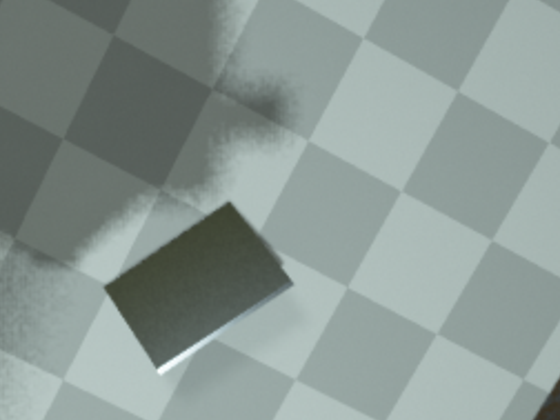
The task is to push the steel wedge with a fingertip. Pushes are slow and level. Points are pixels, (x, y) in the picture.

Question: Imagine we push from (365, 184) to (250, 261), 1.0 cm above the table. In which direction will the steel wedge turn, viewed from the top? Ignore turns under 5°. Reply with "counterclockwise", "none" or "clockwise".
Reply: none
